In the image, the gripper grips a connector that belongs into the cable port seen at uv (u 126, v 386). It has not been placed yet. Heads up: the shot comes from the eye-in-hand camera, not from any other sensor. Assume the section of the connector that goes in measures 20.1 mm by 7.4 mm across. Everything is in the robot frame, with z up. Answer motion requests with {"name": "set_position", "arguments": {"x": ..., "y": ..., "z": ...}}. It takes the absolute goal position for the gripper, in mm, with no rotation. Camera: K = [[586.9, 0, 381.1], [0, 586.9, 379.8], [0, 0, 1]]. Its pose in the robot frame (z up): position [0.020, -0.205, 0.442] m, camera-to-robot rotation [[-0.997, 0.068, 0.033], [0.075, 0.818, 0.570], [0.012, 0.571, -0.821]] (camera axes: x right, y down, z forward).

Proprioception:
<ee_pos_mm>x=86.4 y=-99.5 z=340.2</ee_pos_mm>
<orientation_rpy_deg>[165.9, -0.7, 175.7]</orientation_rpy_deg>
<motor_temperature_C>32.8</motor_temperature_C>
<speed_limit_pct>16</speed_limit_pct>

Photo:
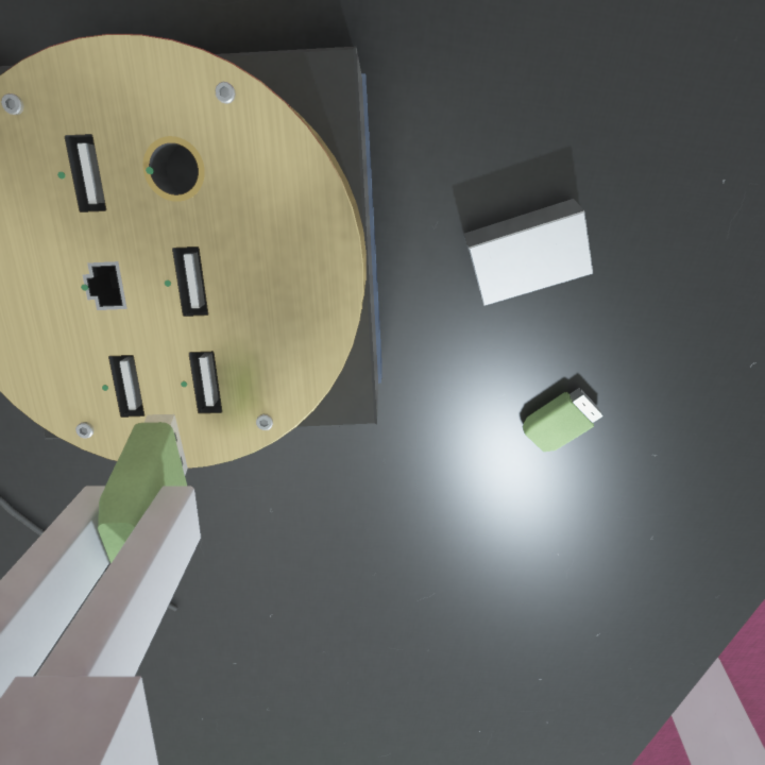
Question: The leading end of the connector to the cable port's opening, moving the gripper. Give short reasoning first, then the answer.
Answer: Now at x=86.4 y=-99.5 z=340.2
Move by x=19.6 y=-3.3 z=-24.8
x: 86.4 + 19.6 = 106.0
y: -99.5 - 3.3 = -102.8
z: 340.2 - 24.8 = 315.4
Answer: {"name": "set_position", "arguments": {"x": 106.0, "y": -102.8, "z": 315.4}}

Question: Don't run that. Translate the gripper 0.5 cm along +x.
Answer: {"name": "set_position", "arguments": {"x": 91.4, "y": -99.5, "z": 340.2}}

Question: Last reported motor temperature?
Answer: 32.8 C
